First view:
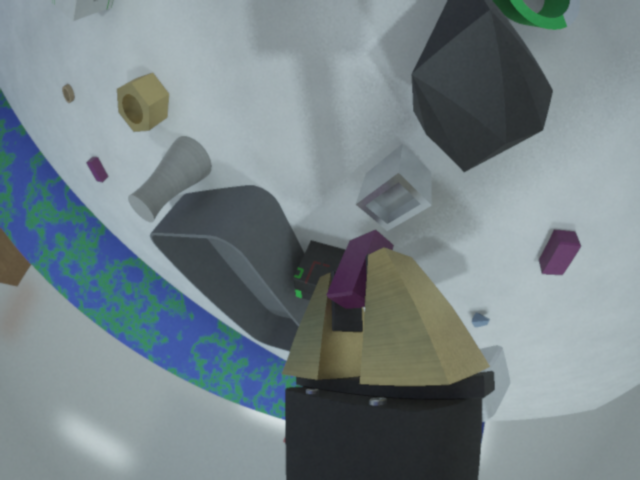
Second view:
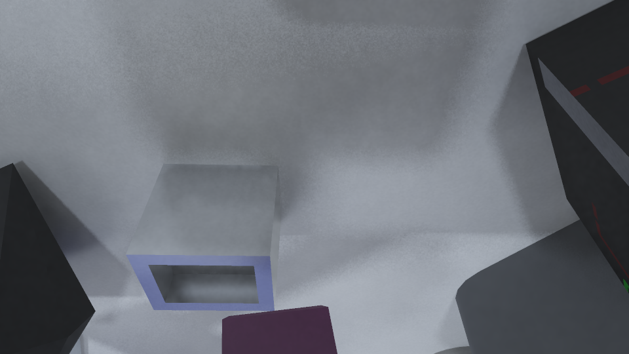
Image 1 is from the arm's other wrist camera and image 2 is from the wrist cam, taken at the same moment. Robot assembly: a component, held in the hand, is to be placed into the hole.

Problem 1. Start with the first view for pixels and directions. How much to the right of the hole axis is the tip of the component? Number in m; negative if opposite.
-0.0052

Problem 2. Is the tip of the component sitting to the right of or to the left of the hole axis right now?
left

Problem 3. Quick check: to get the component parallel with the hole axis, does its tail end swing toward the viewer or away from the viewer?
toward

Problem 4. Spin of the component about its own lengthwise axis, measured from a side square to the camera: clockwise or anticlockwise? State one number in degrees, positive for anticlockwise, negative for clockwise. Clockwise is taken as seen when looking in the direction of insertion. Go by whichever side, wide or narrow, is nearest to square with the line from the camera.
-32.7

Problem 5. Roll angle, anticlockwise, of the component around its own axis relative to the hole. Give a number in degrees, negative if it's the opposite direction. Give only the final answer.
-1.5

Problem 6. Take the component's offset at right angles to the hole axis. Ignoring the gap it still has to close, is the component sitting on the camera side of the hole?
No

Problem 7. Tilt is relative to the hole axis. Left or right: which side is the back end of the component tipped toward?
Left
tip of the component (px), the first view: (371, 240)
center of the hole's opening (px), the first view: (392, 204)
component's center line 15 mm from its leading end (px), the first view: (360, 271)
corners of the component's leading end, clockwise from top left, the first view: (353, 239), (376, 229), (391, 242), (367, 250)
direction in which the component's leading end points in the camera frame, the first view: [0.39, -0.79, 0.48]
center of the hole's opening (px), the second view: (207, 285)
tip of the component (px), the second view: (276, 324)
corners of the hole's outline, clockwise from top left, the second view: (148, 264), (253, 265), (258, 303), (165, 302)
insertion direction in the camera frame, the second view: [-0.01, -0.68, 0.73]
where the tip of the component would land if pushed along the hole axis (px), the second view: (279, 274)
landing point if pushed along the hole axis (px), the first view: (375, 224)
